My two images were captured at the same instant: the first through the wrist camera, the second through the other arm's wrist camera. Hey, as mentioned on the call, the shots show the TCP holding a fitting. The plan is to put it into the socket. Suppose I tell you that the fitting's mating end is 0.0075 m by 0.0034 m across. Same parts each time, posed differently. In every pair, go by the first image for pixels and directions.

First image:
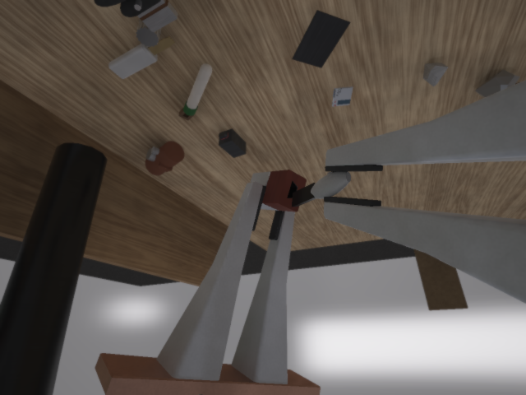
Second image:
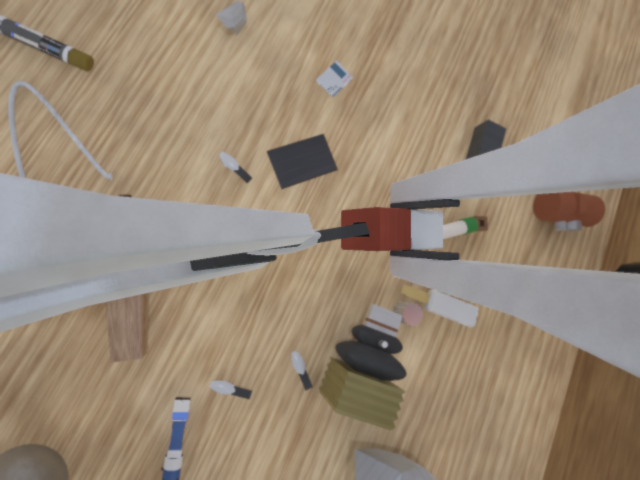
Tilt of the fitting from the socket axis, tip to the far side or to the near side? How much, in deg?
3 degrees to the far side
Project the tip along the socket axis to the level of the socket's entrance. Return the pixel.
[290, 200]
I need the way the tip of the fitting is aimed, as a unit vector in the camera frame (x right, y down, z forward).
[-0.51, 0.30, 0.81]

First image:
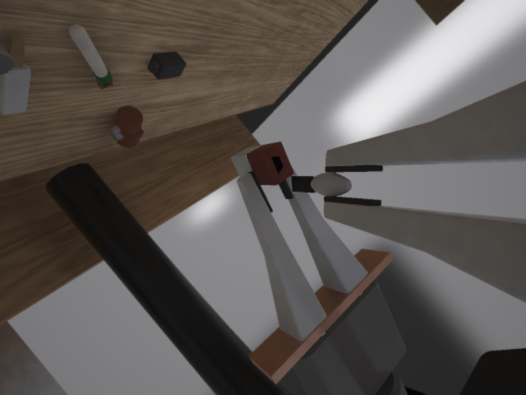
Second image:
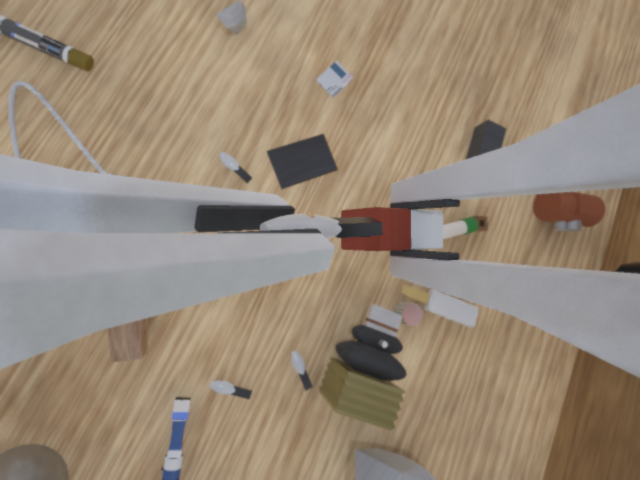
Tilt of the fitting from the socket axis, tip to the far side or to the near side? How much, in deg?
2 degrees to the far side
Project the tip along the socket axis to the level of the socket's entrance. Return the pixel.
[288, 183]
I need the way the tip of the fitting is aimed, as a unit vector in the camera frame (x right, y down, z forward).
[-0.52, -0.04, 0.86]

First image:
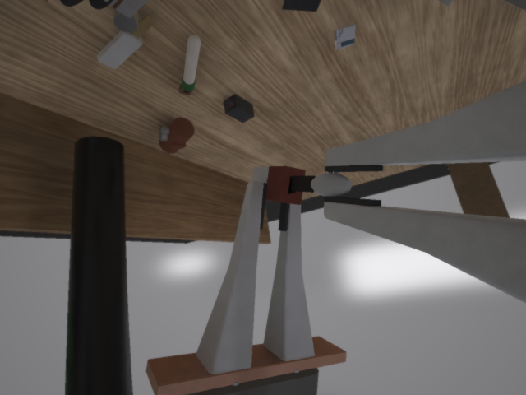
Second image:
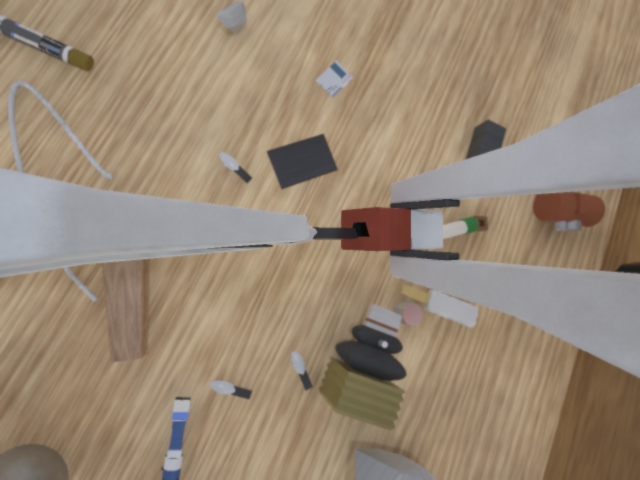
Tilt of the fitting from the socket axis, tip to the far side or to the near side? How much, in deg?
0 degrees
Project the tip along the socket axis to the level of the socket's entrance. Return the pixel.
[290, 183]
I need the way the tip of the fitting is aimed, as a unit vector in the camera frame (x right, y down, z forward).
[-0.52, -0.04, 0.86]
